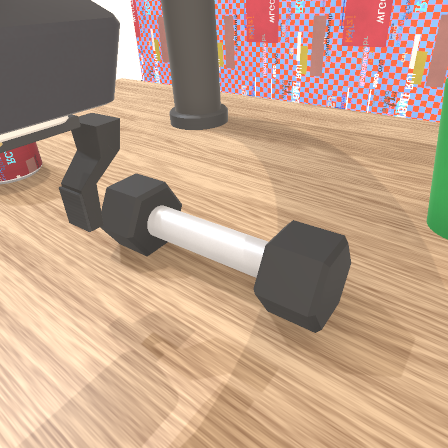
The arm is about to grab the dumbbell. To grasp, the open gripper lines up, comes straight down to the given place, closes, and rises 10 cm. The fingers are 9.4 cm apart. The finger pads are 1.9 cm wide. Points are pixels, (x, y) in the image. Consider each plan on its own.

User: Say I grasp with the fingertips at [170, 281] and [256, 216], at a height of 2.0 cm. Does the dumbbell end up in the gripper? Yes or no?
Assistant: Yes

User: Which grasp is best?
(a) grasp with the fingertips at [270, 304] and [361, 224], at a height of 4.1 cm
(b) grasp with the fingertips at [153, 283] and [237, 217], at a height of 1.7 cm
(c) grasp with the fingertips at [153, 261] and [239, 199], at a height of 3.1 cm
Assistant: (b)

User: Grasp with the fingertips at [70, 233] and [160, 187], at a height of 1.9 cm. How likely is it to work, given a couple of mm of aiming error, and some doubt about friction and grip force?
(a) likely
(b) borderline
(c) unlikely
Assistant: c
